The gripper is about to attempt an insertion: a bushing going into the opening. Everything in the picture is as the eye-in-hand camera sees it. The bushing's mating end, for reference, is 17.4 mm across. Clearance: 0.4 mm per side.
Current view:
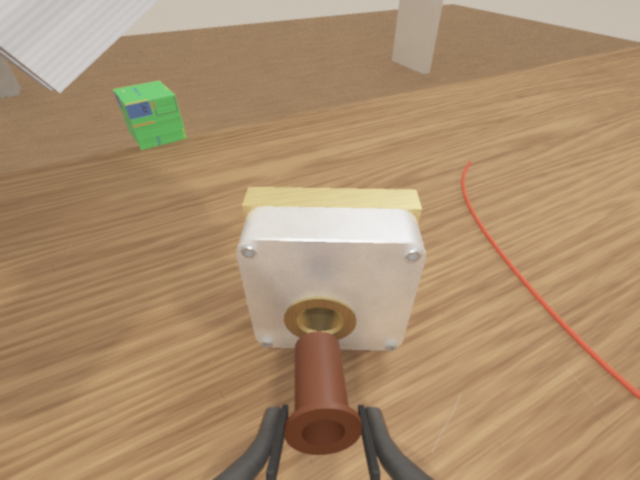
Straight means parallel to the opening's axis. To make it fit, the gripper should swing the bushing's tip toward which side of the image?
Right

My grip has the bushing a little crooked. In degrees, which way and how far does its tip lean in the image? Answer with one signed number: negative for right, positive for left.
5.3°

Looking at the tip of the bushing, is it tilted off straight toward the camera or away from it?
Away

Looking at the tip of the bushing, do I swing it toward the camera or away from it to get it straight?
Toward

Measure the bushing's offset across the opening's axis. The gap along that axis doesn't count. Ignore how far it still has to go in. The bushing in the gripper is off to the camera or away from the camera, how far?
To the camera, 10.2 mm.

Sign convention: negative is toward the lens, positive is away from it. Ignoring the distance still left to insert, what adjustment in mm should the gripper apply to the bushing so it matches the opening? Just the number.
10.2
